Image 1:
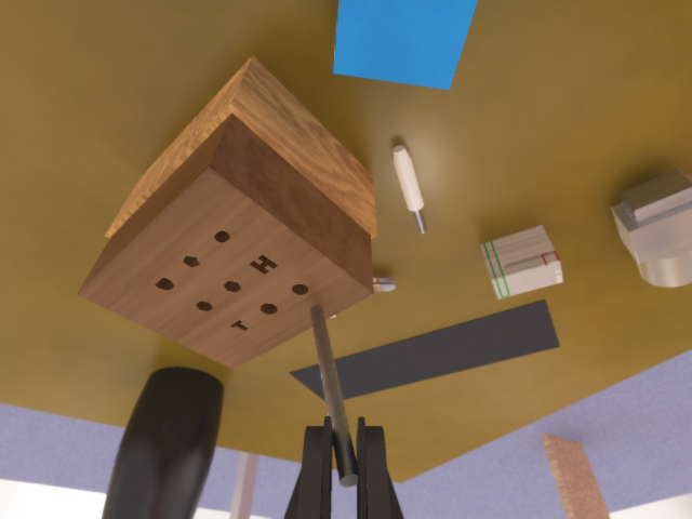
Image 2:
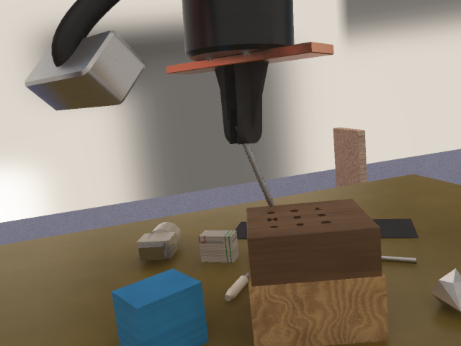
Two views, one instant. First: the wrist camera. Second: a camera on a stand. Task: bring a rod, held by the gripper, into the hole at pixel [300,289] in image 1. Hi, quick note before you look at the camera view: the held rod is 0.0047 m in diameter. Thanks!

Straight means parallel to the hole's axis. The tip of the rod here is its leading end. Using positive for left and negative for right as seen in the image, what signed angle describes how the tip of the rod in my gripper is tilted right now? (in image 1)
9°

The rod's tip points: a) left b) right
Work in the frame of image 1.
a

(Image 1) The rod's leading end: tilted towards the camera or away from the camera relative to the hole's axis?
Away

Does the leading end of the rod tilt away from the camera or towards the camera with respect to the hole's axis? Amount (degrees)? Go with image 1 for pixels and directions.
16° away

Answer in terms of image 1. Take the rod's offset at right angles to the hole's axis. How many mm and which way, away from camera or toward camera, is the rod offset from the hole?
7.4 mm away from the camera.

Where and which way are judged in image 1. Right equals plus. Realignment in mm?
-6.3 mm

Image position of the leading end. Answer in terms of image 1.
(316, 310)

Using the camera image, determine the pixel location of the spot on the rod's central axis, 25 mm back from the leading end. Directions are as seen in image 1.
(326, 360)

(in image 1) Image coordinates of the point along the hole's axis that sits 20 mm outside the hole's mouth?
(294, 338)

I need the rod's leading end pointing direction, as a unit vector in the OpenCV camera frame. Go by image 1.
[-0.18, -0.50, 0.85]

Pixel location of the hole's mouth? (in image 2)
(271, 212)

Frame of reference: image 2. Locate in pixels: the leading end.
(271, 205)

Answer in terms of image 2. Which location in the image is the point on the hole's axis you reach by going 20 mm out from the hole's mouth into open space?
(268, 185)

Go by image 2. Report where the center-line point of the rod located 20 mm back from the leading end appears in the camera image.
(261, 180)

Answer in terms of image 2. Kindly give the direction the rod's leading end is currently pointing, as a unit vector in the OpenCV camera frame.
[0.40, 0.89, 0.22]

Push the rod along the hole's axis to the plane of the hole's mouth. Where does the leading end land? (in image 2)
(272, 209)

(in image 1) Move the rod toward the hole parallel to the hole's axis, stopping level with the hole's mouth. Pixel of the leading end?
(316, 304)

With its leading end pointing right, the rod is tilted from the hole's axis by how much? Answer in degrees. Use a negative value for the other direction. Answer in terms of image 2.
17

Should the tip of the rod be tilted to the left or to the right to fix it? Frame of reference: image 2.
The tip should be tilted to the left.
